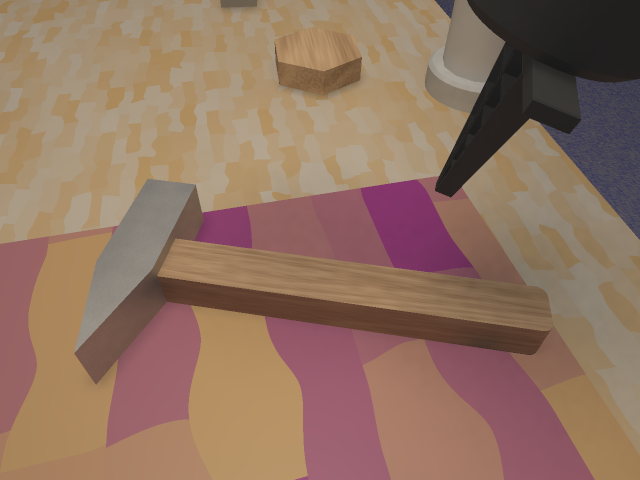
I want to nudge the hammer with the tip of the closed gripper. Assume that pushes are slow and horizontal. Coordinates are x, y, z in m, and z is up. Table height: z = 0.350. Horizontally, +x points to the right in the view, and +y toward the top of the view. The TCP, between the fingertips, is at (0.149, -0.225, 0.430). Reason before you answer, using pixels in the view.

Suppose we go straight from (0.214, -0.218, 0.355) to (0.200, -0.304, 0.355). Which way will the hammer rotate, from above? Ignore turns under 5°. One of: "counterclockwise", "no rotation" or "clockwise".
Center of mass: (166, 260)
Path: (525, 276) to (547, 419)
Looking along the push, its line passes 0.209 m left of the center of mass.
Pushing on the left turns it clockwise.
Answer: clockwise
